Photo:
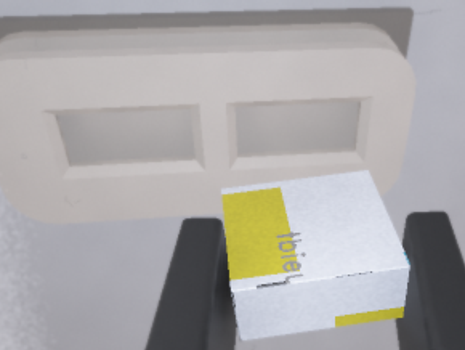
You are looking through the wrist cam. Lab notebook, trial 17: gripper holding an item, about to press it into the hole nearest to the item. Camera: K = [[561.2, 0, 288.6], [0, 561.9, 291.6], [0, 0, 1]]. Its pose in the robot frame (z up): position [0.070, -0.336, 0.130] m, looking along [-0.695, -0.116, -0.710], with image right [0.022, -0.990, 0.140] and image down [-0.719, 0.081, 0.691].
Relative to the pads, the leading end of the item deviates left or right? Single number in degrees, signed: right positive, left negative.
-9
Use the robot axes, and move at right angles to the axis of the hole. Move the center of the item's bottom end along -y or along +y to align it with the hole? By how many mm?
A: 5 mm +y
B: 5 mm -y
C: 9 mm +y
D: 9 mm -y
B
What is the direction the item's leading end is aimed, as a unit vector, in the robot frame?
[0.00, 0.00, -1.00]
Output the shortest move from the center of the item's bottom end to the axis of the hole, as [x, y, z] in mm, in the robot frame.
[-0.2, -4.6, 0.0]
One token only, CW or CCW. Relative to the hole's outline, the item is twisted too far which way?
CCW
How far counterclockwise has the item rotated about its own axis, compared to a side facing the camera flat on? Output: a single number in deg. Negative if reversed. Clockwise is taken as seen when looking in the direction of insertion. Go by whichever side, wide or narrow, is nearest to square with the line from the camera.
-9
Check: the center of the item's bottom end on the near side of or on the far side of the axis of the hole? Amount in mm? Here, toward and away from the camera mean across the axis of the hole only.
1 mm to the near side
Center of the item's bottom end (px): (296, 204)
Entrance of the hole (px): (299, 134)
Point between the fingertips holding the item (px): (314, 265)
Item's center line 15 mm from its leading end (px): (309, 256)
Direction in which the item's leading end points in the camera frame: [-0.14, -0.69, 0.71]
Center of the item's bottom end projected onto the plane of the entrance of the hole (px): (278, 134)
